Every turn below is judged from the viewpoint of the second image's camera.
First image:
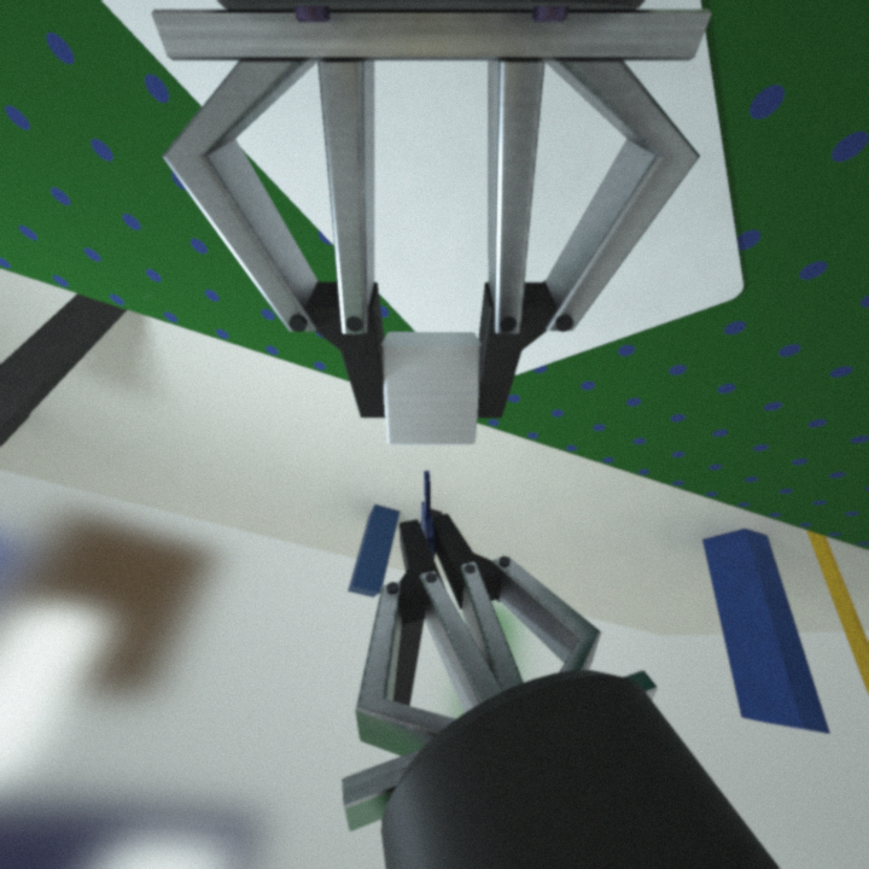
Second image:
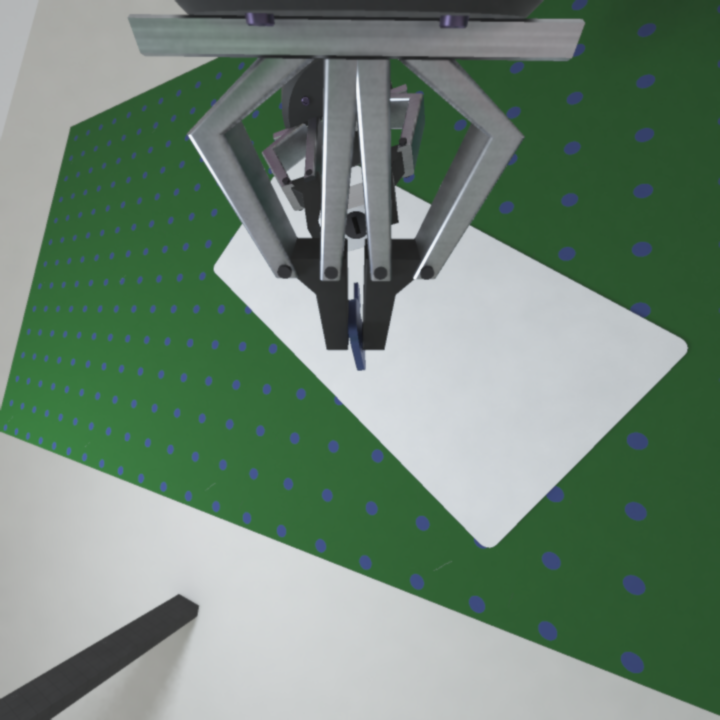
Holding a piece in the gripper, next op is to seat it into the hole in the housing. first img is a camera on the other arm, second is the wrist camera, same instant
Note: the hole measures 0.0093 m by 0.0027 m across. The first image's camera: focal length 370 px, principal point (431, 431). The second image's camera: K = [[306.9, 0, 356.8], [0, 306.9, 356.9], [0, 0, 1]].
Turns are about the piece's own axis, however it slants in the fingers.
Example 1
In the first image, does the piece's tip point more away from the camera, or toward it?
Toward
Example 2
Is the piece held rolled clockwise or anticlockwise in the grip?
Anticlockwise
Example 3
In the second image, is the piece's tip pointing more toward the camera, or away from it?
Away
